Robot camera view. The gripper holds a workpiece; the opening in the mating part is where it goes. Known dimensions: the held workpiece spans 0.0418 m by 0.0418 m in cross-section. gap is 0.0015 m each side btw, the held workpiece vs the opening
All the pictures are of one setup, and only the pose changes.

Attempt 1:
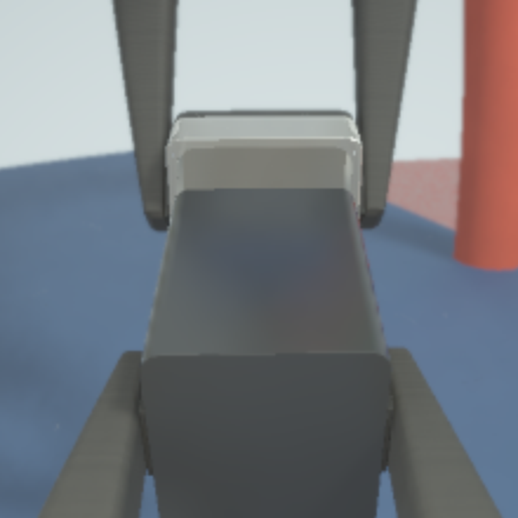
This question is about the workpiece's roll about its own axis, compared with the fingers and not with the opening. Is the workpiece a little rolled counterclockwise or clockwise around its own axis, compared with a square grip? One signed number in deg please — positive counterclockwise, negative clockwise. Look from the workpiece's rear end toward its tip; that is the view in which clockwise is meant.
0
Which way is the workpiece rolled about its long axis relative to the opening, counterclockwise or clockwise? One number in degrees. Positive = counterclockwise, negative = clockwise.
0
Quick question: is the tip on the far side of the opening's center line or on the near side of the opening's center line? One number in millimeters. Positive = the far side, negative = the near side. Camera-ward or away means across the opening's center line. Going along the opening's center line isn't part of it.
0.0
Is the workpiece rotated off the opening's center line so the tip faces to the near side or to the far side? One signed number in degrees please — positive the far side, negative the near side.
0

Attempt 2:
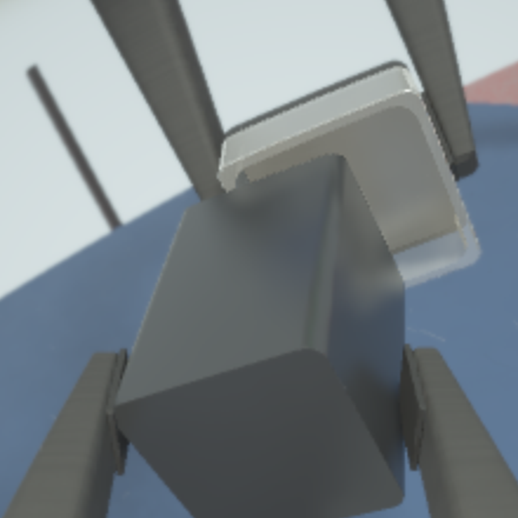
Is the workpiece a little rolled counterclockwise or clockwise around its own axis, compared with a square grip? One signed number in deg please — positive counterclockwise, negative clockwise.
26
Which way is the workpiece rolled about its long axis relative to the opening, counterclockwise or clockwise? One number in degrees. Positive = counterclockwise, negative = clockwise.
0
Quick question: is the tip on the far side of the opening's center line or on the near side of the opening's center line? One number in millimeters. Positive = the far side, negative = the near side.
6.2
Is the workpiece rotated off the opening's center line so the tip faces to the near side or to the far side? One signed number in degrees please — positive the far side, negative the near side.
-3

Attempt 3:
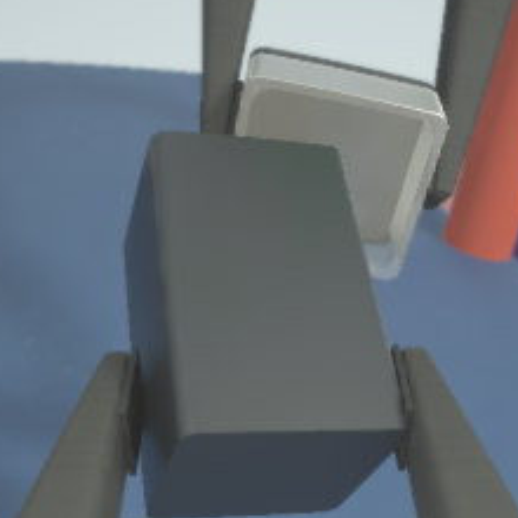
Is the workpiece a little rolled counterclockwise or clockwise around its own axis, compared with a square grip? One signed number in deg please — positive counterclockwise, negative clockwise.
-17
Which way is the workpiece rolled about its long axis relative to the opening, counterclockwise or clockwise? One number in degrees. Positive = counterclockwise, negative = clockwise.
-5
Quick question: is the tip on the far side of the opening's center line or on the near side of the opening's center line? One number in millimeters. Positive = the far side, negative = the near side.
-4.7
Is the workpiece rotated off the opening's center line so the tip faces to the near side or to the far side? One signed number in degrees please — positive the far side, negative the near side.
-22

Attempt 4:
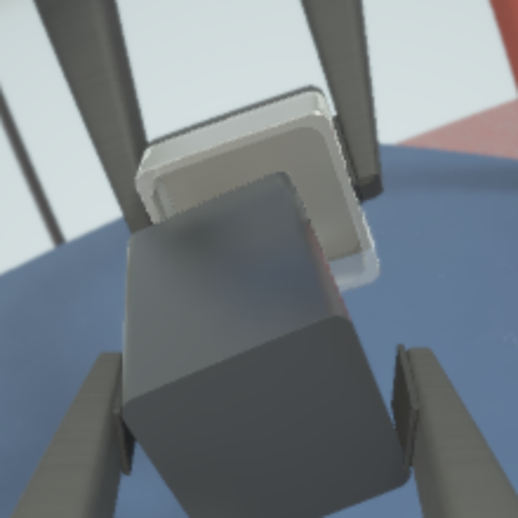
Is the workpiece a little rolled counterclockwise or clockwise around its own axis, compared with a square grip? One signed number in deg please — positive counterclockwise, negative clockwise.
22
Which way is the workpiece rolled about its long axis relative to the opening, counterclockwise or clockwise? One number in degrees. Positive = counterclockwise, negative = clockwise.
2
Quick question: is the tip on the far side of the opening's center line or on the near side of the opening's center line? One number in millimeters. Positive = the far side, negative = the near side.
6.4
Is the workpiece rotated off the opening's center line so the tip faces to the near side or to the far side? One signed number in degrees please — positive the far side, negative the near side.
2

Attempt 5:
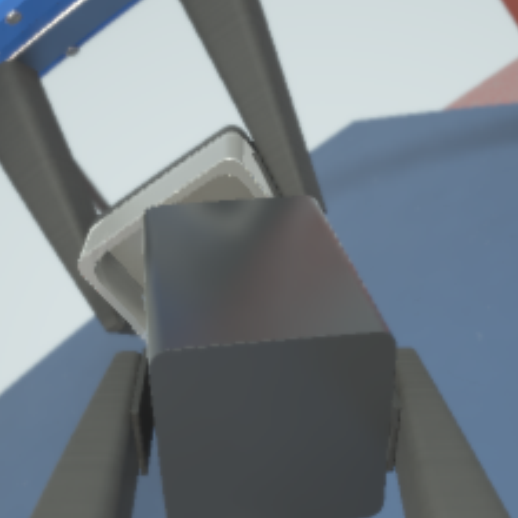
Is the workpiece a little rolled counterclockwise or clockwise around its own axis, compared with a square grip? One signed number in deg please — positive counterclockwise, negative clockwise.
0
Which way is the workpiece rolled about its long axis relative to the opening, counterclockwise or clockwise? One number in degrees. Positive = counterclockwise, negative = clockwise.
-35
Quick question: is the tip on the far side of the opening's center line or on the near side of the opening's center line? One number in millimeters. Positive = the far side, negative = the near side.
-3.6
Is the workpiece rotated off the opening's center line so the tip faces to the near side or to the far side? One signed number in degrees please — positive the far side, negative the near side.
5

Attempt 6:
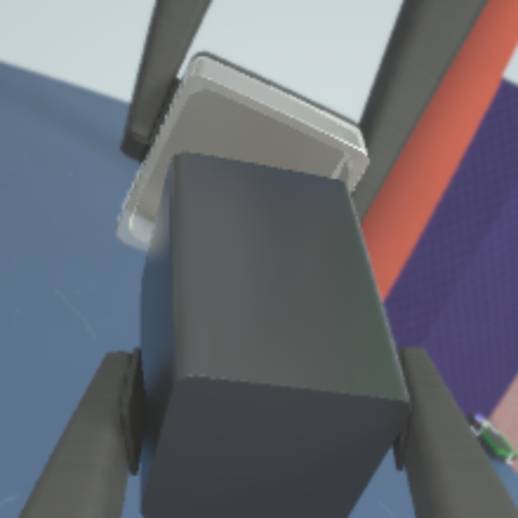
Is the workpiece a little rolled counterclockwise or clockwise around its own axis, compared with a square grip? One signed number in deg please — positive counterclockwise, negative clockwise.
-16
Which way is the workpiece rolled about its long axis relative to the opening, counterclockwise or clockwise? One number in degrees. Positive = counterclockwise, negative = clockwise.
11
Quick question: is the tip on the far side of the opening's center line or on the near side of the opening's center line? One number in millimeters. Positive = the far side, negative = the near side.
3.1
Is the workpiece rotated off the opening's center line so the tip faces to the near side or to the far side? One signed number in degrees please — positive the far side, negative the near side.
-10

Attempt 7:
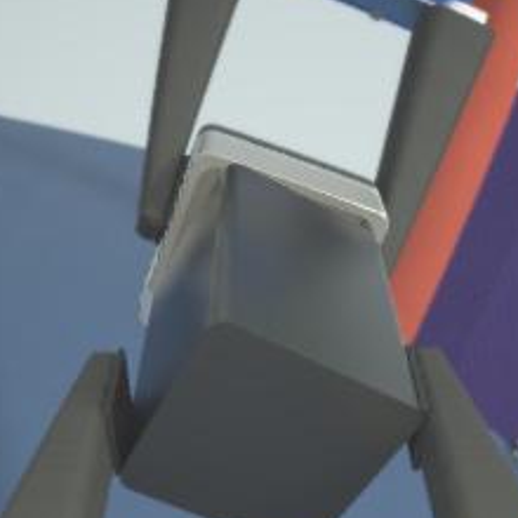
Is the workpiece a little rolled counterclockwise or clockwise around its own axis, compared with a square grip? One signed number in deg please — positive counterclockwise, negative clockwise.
-30
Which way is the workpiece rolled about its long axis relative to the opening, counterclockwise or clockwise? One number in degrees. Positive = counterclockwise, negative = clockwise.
-9
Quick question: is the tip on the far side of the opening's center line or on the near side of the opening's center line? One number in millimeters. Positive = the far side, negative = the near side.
-2.8
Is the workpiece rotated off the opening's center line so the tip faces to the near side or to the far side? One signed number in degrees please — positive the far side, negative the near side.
-2

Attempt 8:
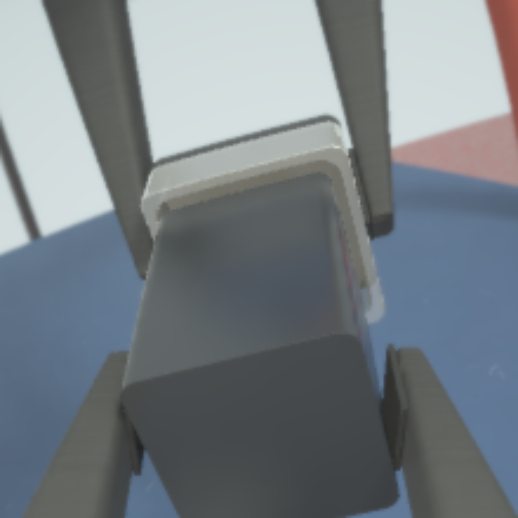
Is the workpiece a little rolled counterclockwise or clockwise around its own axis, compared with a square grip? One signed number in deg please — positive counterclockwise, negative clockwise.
15
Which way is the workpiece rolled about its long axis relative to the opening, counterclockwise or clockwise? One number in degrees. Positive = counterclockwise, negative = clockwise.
0
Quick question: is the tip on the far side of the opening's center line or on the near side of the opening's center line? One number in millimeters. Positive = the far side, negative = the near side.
0.9
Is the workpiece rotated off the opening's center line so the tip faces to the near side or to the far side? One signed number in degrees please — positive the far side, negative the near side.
0
